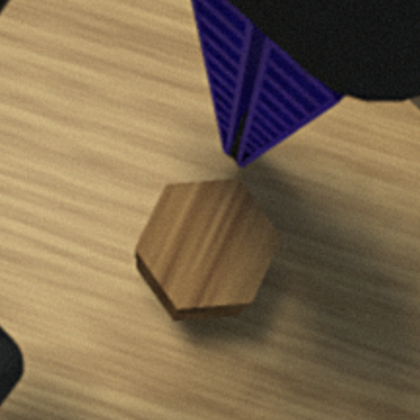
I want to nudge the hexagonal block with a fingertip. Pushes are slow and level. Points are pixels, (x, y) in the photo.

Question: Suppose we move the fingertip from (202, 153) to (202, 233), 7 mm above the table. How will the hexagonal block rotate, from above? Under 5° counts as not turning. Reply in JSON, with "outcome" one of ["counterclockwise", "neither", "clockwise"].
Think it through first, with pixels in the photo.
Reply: In the photo, it goes mostly down.
The center of mass is at (203, 254). Projected to the push's height, it's at (201, 259).
The push's line passes through the center of mass.
Pushing down, through the center of mass, slides it with almost no turn.
Answer: {"outcome": "neither"}
